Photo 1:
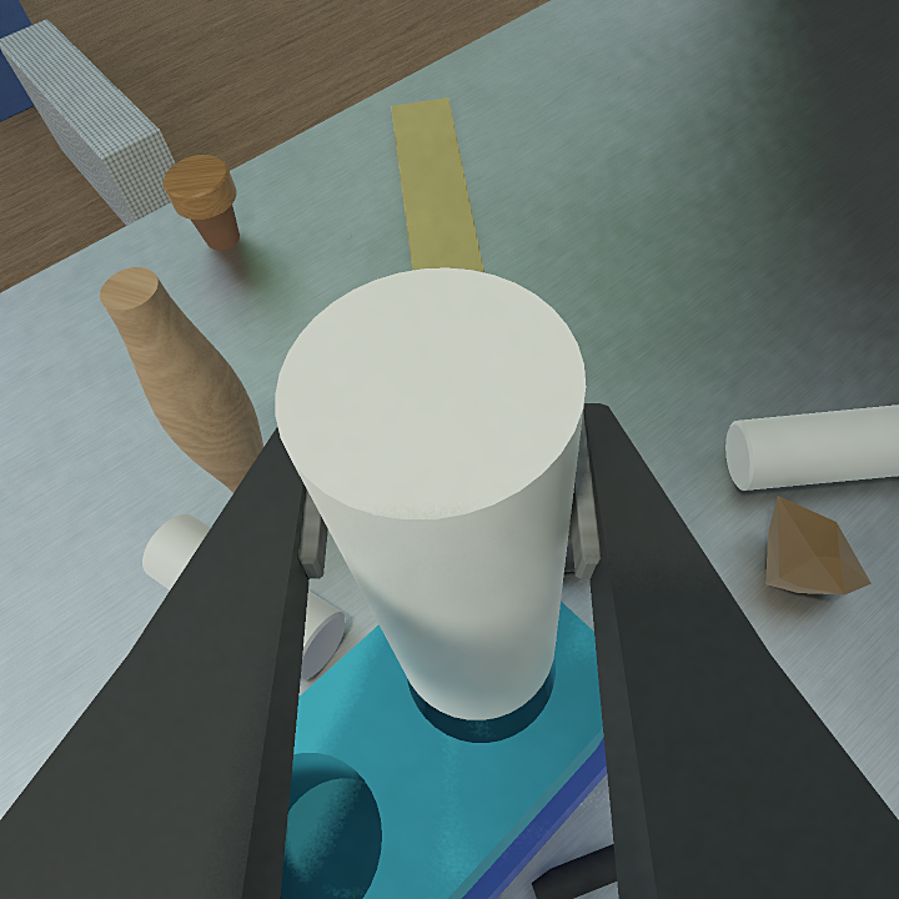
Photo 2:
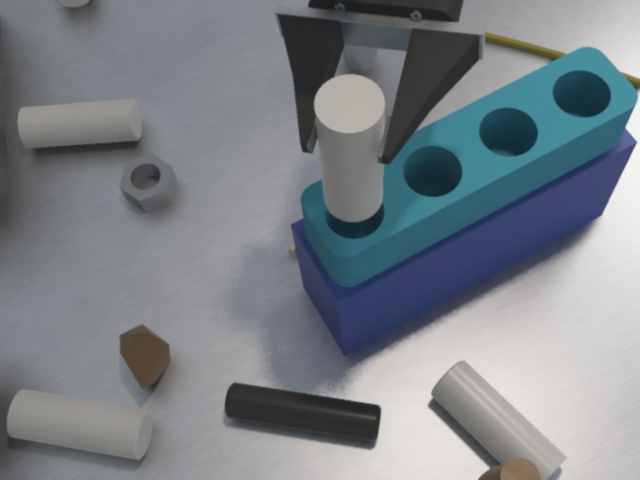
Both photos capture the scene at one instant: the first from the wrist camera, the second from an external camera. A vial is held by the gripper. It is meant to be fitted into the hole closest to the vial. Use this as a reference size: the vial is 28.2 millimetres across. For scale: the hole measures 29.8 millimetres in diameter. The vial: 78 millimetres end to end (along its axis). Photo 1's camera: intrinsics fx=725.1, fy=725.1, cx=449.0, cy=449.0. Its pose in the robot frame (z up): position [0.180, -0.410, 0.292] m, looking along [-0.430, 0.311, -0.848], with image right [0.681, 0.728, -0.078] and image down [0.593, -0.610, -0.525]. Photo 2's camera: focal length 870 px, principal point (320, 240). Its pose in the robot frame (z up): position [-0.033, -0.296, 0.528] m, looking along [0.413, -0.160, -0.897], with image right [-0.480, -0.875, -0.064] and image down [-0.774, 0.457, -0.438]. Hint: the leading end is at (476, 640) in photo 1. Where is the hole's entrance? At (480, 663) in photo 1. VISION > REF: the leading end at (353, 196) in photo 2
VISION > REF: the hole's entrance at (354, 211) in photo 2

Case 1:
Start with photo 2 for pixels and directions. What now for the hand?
It's lined up and straight, so slide it straight in.
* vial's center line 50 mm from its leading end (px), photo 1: (453, 517)
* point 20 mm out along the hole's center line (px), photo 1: (475, 632)
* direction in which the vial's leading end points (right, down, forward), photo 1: [0.09, 0.53, 0.85]
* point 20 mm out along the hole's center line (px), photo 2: (353, 192)
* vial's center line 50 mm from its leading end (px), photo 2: (350, 140)
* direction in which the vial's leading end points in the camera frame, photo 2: [0.05, 0.43, 0.90]
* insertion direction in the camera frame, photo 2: [0.06, 0.44, 0.90]
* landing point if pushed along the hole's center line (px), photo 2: (354, 211)
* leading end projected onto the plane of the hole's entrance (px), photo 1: (480, 663)
